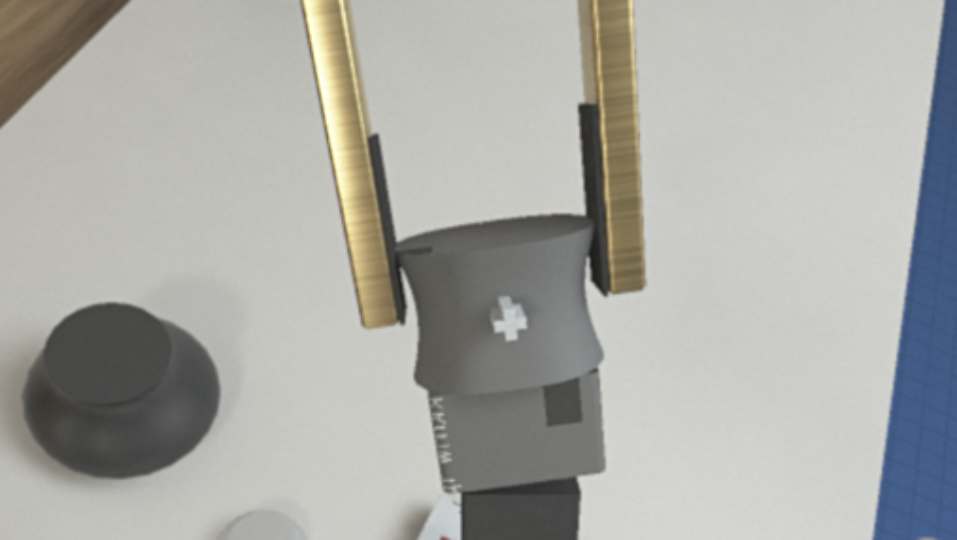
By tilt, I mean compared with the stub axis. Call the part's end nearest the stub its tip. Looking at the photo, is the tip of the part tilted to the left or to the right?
To the right.
